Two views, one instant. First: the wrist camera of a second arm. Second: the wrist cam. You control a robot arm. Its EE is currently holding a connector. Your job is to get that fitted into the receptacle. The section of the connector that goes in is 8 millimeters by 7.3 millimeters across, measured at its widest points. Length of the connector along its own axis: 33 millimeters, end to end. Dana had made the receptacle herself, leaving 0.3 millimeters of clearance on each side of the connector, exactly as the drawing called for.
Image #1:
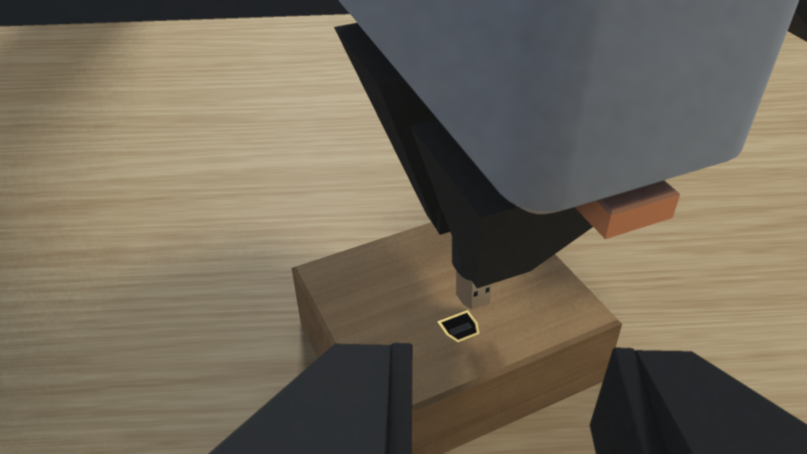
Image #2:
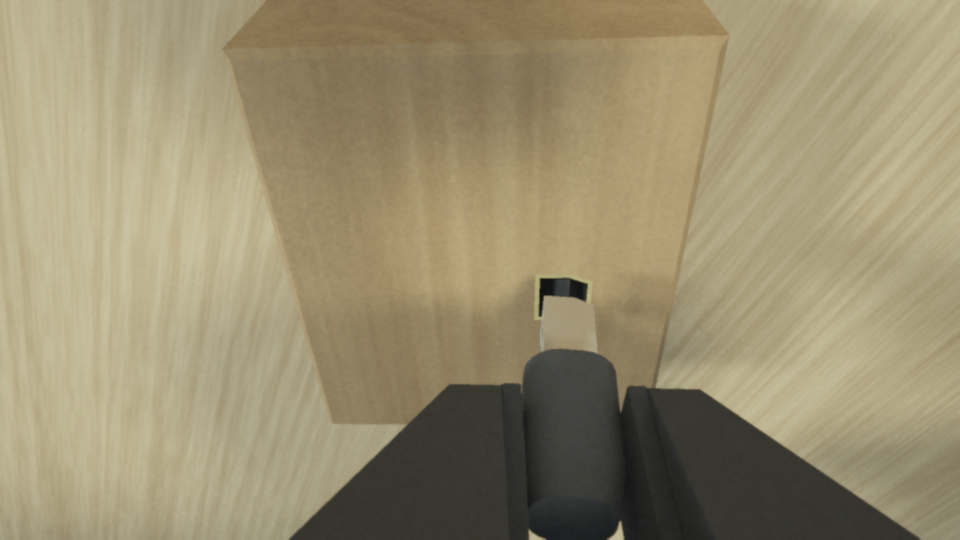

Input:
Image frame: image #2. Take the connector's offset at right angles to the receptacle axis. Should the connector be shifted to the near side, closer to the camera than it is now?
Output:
No
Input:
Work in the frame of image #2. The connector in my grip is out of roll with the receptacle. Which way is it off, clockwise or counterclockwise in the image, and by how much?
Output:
Clockwise, by 3°.
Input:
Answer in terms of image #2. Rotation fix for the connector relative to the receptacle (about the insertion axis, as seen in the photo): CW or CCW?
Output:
CCW
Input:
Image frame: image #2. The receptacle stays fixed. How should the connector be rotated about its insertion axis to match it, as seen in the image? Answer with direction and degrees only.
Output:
counterclockwise 3 degrees
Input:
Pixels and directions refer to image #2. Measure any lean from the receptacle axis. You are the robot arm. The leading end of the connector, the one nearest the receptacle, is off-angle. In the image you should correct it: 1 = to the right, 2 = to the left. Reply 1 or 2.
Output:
2
